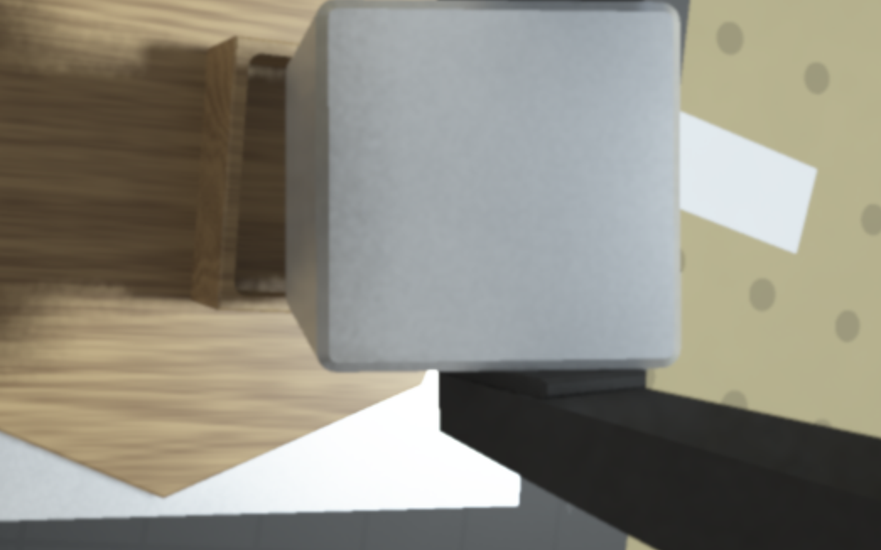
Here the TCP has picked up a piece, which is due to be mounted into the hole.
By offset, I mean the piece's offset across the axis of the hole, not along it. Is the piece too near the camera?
No
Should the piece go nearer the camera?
Yes
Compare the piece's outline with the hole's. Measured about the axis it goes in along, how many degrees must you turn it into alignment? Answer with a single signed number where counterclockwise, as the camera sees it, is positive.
-4.0 degrees
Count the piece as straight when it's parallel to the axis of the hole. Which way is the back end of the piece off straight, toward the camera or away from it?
Toward the camera, by 15.8°.
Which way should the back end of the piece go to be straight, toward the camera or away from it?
Away from the camera, by 15.8°.
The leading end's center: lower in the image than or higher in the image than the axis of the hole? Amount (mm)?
1 mm lower
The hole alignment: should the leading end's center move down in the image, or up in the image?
Up
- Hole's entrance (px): [354, 182]
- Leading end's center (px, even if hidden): [412, 185]
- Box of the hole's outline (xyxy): [233, 51, 466, 304]
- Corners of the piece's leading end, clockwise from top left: [293, 66], [528, 67], [528, 302], [293, 304]
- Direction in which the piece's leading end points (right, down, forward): [-0.08, 0.01, 1.00]
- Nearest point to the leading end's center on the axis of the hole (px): [393, 181]
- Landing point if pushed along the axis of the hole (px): [371, 186]
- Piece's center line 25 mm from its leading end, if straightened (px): [494, 183]
